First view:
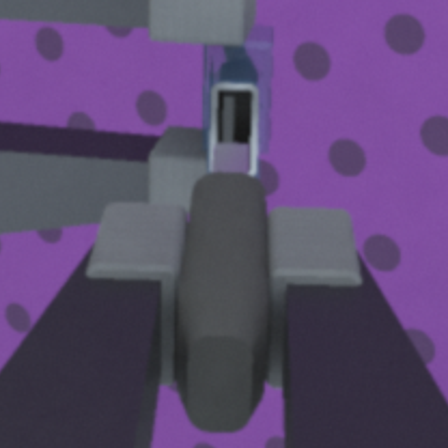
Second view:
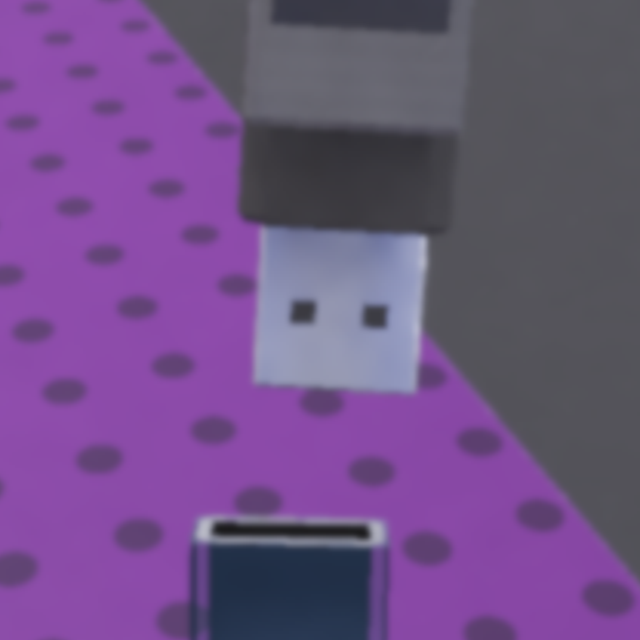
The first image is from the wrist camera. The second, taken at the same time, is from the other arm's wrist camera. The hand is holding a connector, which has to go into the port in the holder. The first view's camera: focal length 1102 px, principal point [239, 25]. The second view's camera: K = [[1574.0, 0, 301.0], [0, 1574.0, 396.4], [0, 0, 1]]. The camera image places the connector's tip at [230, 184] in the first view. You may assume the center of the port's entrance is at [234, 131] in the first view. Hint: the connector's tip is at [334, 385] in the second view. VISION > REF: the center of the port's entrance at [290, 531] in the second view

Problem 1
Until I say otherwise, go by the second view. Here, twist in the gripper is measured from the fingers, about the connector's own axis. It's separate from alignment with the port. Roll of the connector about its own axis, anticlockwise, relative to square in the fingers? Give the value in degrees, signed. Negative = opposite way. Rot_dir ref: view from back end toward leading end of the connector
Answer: 0
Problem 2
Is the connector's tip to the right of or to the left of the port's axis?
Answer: Right
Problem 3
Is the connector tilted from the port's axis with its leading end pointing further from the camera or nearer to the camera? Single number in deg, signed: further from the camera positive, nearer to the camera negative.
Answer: -1
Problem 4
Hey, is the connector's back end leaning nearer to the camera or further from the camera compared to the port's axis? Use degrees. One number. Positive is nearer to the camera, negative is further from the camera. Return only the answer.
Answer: -1
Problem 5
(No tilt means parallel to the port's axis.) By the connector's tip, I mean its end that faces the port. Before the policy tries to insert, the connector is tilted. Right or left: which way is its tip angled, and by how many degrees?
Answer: Left, 2 degrees
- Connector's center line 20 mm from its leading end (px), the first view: [226, 264]
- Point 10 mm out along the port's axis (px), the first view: [231, 159]
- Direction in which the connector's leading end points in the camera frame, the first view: [0.02, -0.31, 0.95]
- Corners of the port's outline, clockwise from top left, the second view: [212, 520], [370, 524], [372, 541], [207, 538]
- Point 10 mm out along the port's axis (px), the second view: [293, 403]
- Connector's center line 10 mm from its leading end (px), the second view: [342, 253]
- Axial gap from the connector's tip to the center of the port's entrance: 11.4 mm
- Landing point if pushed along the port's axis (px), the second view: [330, 532]
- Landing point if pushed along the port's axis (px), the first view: [233, 151]
